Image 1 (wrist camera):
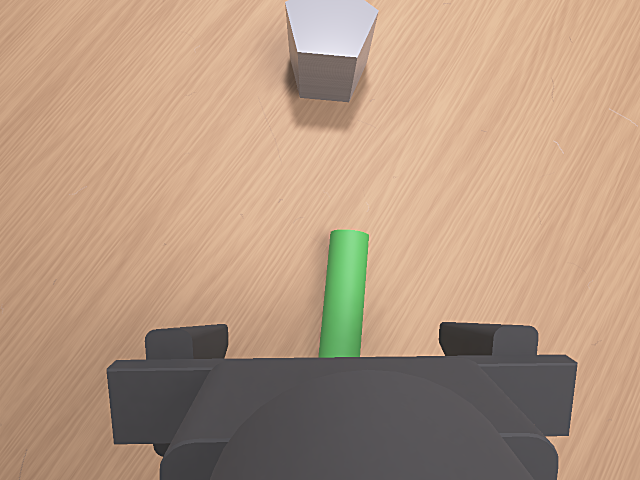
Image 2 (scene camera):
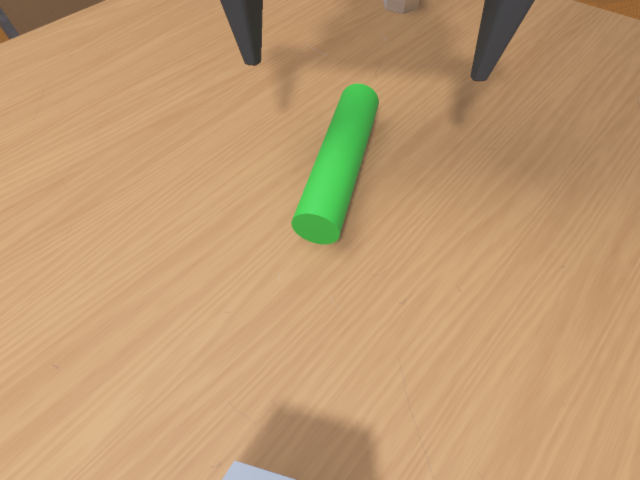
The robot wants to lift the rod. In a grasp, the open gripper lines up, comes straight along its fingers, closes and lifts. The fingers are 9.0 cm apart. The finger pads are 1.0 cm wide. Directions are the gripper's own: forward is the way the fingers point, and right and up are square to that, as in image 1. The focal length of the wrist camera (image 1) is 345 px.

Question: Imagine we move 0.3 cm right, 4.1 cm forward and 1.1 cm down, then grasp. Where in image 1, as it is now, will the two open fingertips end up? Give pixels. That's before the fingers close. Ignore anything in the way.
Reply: (253, 322) and (416, 320)

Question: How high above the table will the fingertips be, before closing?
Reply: 1.3 cm

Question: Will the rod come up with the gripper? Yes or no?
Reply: Yes

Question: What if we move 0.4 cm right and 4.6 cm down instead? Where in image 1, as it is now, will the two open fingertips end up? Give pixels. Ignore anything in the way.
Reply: (242, 433) and (443, 429)

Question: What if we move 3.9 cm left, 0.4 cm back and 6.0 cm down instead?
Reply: (141, 470) and (347, 466)

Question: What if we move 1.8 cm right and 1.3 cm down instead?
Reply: (271, 363) and (478, 361)

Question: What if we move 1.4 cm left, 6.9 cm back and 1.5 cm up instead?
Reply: (85, 404) and (493, 397)

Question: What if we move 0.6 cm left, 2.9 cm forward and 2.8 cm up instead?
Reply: (228, 257) and (409, 256)

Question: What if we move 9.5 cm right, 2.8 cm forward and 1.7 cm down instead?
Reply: (427, 341) and (596, 339)
